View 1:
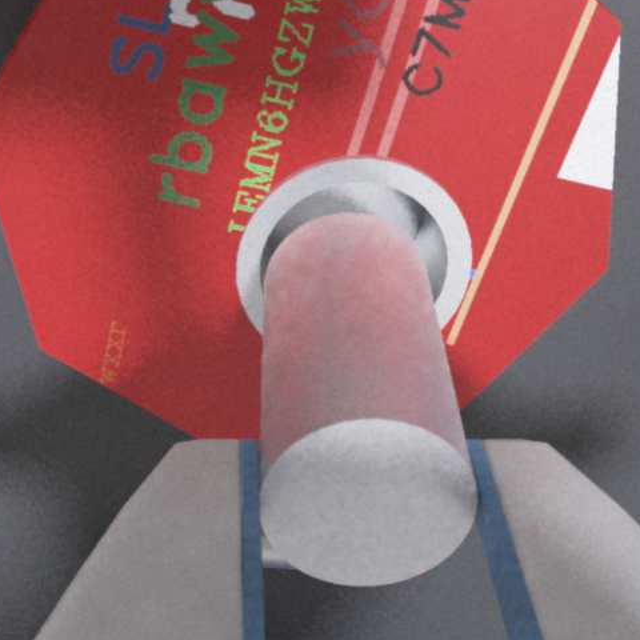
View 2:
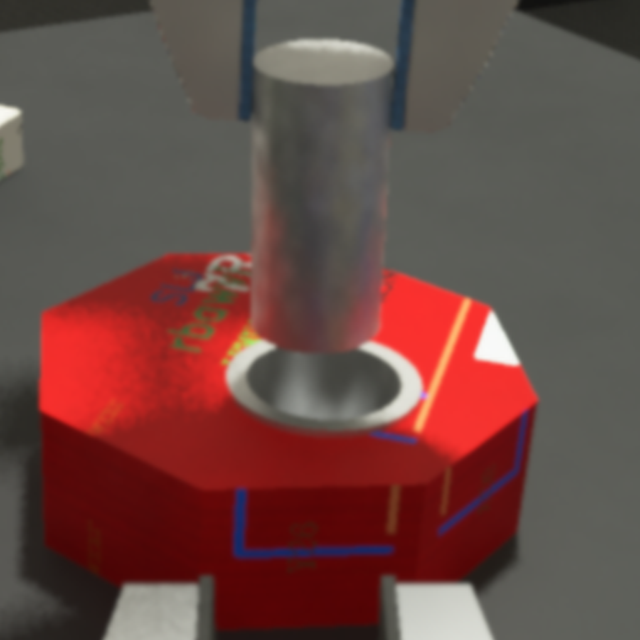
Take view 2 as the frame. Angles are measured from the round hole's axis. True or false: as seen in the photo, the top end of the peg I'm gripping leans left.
True
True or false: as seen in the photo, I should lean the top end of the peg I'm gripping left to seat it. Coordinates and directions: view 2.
False
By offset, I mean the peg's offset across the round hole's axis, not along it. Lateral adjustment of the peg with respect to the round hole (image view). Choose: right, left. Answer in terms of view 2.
Right
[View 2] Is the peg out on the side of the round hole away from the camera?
Yes
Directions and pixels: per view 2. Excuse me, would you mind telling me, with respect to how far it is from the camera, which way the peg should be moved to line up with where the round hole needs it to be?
Nearer the camera
